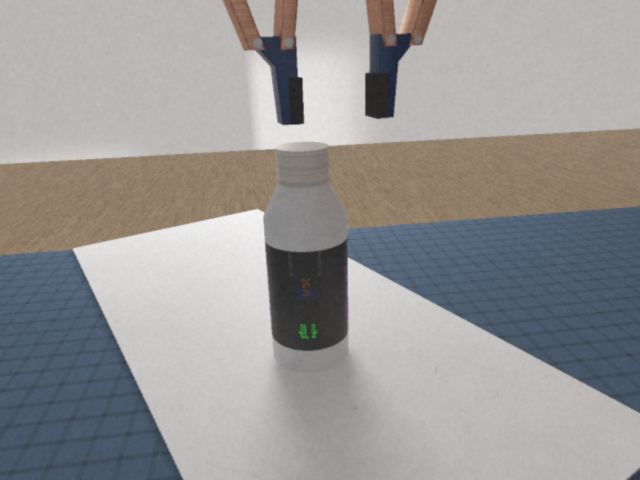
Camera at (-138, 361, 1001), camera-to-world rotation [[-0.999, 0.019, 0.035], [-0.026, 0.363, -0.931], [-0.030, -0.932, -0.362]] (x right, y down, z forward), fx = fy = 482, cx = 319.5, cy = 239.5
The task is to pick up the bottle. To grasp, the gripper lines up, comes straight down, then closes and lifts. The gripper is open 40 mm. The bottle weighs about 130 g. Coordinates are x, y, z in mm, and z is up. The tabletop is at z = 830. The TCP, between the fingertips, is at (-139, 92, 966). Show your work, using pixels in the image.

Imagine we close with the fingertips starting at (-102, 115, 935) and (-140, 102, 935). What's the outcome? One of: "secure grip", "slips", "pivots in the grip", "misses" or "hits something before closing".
Open fingertips: (266, 189) and (338, 181)
Their height above the table: 105 mm
Way in: clear.
The fingers overlap it by 21 mm from their tips.
Width at the pads: 27 mm
Once gripped, the pads press on it head-on.
Weight: about 130 g
Center of mass: (307, 269), 0 mm horizontally from the middle of where it's gripped
The pads can hold that.
Answer: secure grip
